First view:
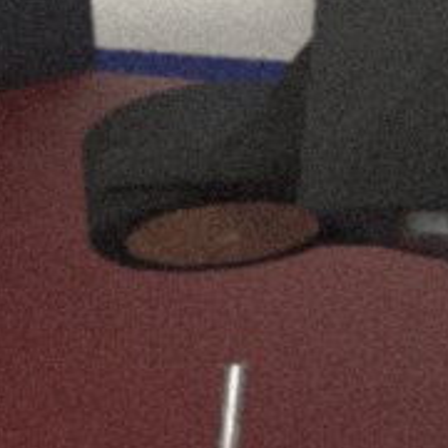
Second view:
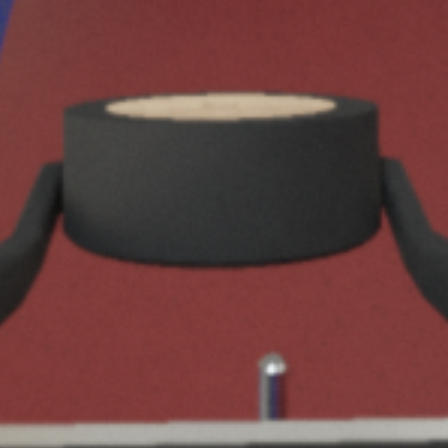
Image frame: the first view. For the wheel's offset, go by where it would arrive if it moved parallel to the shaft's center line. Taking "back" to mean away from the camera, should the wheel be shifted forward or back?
back
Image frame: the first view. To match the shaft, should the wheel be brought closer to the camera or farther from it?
Farther
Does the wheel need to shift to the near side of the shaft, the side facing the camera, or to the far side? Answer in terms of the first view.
far
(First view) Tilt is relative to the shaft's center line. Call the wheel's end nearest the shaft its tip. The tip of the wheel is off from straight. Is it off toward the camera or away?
toward
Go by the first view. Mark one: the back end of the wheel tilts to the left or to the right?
left
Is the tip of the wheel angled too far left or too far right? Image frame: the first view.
Too far right
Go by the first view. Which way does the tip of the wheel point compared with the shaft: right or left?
Right
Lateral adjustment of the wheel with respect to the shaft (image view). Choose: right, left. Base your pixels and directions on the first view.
Right
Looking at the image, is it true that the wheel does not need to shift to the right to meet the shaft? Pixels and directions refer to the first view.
No
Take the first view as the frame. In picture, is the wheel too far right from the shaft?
No
